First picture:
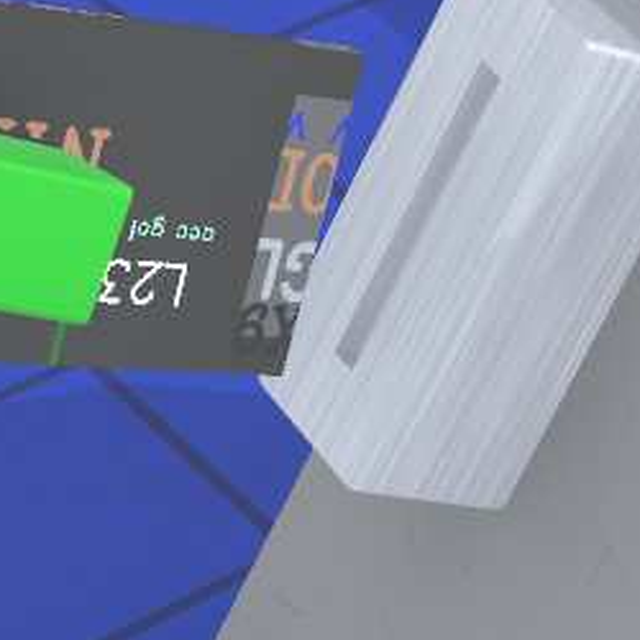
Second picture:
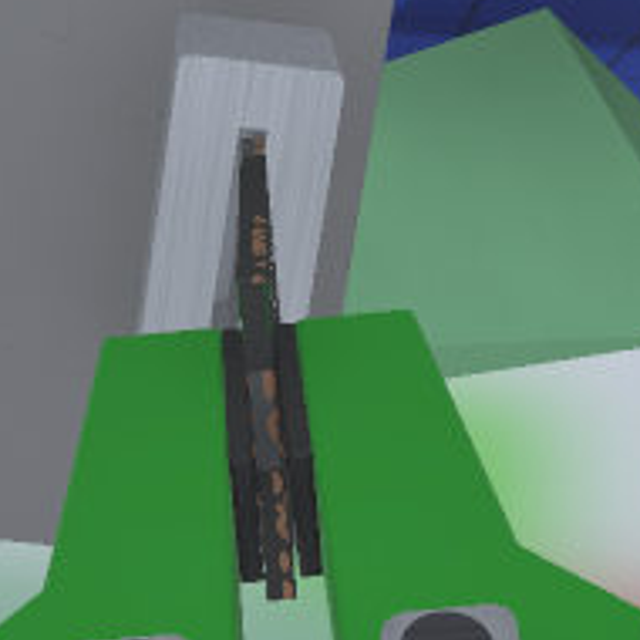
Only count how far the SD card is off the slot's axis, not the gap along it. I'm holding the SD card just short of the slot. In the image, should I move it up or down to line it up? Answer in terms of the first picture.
up

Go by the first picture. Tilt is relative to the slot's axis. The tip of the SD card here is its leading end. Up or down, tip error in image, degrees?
Up 5°

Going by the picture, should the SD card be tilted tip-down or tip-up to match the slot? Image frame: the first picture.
tip-down

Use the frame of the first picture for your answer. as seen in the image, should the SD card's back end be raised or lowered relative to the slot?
it should be raised.

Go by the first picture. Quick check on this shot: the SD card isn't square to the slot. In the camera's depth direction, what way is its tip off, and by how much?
Away from the camera, 2°

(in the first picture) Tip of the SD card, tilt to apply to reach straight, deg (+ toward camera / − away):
2°

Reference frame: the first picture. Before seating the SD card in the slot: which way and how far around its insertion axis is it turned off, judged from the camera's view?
counterclockwise 13°

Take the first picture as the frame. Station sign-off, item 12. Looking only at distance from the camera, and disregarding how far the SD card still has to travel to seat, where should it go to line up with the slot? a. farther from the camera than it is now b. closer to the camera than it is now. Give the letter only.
b

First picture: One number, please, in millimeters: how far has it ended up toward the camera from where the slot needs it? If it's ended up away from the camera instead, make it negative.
-3 mm

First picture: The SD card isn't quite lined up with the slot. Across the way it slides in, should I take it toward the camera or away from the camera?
toward
